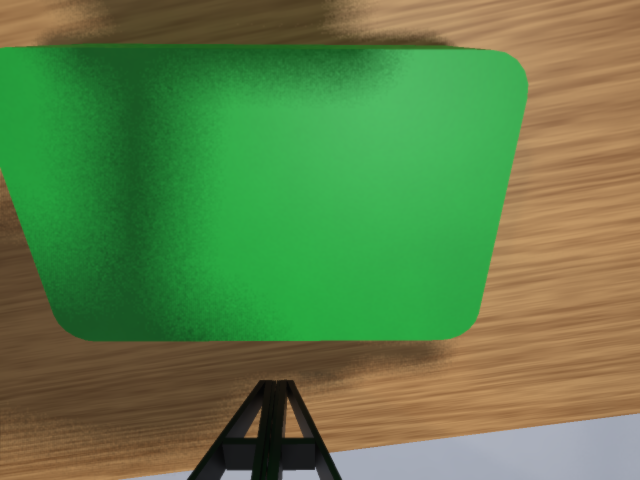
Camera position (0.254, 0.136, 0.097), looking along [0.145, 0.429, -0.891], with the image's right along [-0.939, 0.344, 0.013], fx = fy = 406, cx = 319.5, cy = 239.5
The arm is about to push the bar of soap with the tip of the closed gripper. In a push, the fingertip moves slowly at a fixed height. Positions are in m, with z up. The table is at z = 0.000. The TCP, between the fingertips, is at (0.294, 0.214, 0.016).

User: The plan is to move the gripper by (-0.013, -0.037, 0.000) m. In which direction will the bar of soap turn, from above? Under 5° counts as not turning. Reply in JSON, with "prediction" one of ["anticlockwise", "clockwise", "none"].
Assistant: {"prediction": "none"}

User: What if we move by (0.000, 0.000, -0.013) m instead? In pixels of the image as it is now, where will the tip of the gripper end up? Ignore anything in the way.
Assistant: (280, 354)
